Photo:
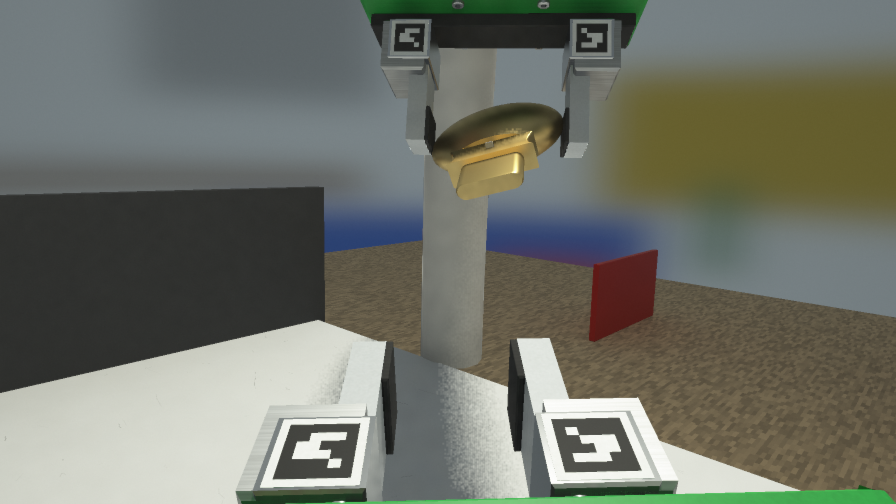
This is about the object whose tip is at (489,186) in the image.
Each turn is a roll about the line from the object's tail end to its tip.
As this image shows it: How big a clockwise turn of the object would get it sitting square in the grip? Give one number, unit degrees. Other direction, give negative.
17

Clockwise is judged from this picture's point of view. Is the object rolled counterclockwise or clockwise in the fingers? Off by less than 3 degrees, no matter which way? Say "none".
Counterclockwise
